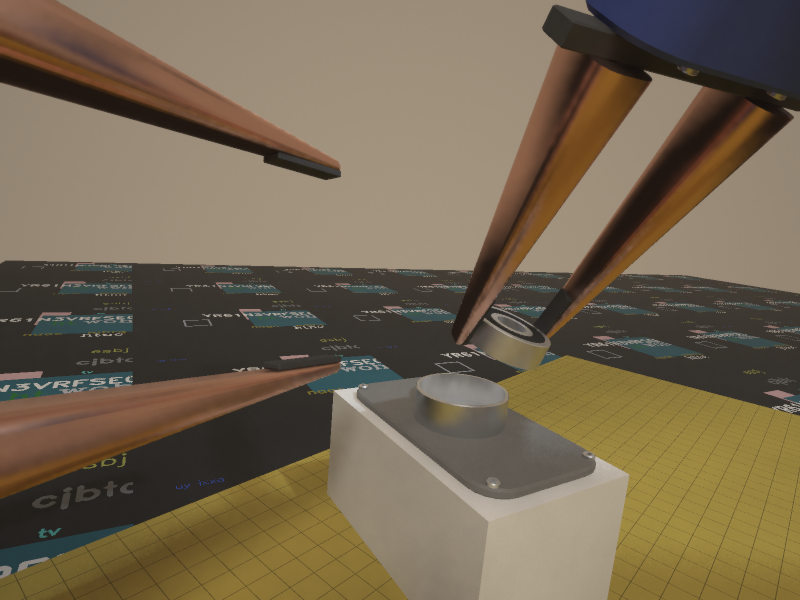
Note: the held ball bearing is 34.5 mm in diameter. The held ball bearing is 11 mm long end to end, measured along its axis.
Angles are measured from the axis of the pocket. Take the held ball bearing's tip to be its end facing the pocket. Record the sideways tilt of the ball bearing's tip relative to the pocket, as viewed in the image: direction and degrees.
Left, 18.9°
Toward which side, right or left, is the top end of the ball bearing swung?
right
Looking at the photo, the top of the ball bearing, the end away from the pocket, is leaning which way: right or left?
right
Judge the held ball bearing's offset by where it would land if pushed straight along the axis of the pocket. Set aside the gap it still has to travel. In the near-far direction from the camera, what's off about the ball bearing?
It's too far from the camera.
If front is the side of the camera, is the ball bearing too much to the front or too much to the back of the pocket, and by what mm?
Too much to the back, 10 mm.
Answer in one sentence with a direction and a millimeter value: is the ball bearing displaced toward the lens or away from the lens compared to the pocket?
It is displaced 10 mm away from the lens.
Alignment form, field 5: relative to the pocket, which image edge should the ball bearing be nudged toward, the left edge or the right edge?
Left edge
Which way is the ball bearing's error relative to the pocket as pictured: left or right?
Right
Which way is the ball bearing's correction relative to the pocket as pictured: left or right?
Left
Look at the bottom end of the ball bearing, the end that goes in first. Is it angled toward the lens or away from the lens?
away
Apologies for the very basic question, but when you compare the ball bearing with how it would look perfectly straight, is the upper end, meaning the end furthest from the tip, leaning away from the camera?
No
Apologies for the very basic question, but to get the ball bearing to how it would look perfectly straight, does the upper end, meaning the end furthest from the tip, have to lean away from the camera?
Yes
